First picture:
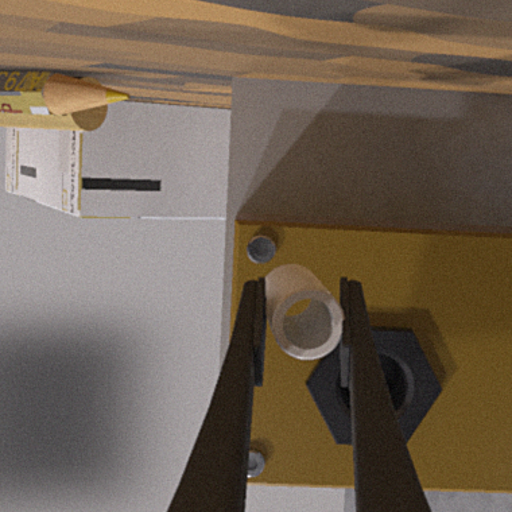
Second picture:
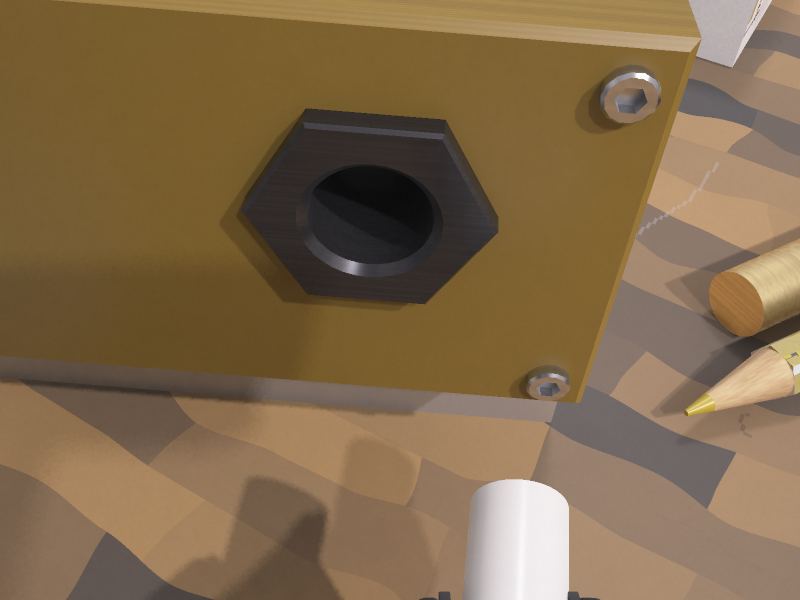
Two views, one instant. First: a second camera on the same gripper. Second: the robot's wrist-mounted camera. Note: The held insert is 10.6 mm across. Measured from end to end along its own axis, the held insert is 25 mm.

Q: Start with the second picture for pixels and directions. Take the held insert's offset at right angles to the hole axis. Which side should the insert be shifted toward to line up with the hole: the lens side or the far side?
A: the lens side

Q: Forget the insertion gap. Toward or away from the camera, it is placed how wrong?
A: Too far away from the camera

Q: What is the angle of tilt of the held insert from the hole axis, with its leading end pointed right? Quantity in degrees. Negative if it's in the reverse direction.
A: +4

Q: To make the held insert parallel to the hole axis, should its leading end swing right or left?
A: Left

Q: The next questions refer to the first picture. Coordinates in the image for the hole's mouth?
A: (374, 388)

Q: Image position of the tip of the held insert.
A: (290, 294)

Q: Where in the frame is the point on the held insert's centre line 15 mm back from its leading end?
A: (300, 311)

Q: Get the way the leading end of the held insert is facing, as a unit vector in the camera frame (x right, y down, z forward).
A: [-0.13, -0.11, 0.98]

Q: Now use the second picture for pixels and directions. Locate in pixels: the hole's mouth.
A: (369, 224)

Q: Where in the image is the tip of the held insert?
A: (519, 507)

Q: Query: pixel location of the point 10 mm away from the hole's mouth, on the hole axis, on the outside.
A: (361, 290)

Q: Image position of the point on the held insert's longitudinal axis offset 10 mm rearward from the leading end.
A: (515, 593)

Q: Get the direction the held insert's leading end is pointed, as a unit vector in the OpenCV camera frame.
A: [0.13, -0.70, 0.70]

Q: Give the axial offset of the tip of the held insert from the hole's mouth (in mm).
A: 20

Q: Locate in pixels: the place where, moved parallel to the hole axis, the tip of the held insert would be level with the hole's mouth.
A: (513, 367)

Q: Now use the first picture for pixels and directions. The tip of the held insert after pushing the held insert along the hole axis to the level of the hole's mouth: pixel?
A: (287, 277)

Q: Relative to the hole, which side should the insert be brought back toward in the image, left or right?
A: Right
